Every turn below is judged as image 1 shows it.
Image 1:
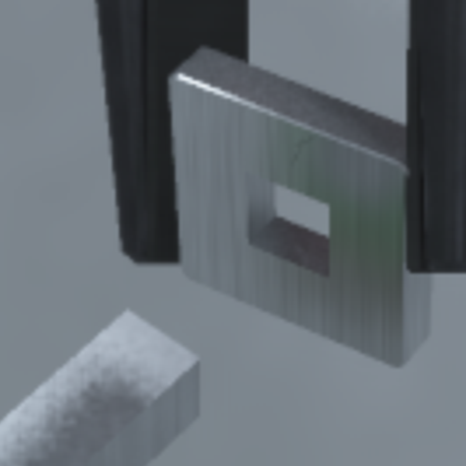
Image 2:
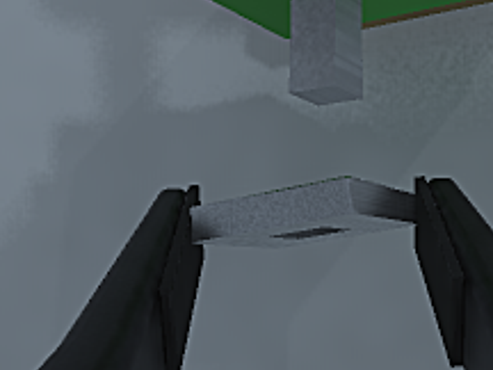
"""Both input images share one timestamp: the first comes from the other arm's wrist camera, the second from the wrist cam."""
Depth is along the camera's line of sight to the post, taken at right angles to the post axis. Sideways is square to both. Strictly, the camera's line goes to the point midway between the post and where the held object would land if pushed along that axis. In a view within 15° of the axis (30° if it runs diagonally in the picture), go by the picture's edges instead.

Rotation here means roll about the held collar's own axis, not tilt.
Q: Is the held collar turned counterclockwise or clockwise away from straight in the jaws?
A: Clockwise
